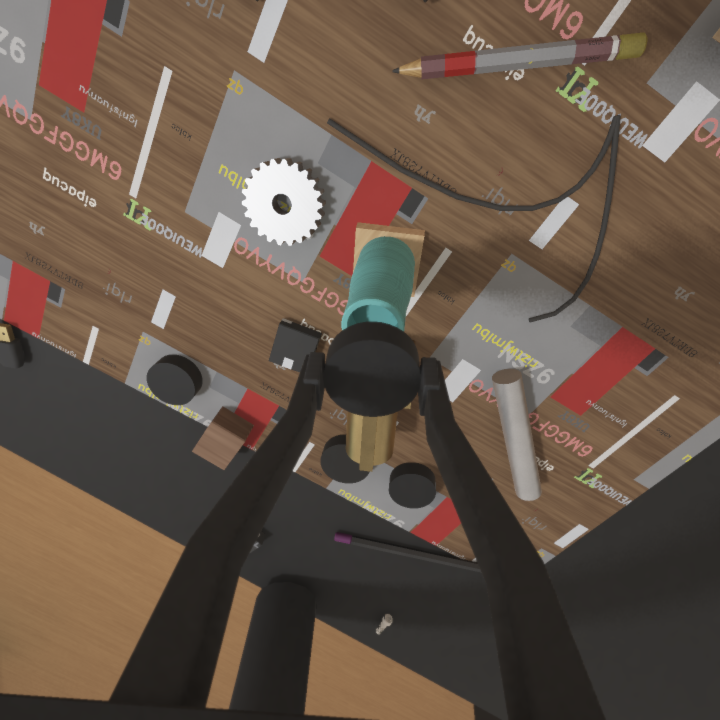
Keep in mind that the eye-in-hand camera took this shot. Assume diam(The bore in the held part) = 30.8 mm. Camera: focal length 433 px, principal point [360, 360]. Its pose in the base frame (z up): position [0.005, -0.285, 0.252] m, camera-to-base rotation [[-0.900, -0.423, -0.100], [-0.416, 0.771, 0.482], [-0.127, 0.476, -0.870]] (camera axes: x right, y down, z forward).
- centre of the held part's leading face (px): [372, 360]
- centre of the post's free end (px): [372, 327]
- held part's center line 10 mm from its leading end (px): [371, 376]
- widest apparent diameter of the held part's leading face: 91 px
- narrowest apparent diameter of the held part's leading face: 74 px
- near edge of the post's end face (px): [377, 301]
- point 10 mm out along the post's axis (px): [369, 339]
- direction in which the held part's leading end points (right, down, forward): [0.05, -0.58, 0.81]
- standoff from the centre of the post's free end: 34 mm
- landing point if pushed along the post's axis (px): [381, 316]
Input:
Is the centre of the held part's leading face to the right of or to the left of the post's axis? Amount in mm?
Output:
3 mm right
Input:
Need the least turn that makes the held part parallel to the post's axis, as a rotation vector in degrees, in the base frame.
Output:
[-3, 4, -1]
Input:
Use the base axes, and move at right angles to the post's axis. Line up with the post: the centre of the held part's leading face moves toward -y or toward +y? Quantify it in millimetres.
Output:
7 mm +y
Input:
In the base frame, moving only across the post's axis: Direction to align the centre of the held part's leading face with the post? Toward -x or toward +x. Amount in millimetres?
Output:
1 mm +x
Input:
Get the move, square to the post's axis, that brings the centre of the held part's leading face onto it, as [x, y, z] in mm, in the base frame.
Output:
[0.9, 7.4, -0.9]
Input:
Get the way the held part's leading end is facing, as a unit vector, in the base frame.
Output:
[0.12, -0.08, -0.99]
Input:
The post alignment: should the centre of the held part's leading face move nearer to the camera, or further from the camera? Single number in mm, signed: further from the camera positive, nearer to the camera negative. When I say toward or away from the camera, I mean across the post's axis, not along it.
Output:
7
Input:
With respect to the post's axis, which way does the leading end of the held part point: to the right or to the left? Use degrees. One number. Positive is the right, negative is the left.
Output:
-5
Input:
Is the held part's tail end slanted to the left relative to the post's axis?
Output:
no
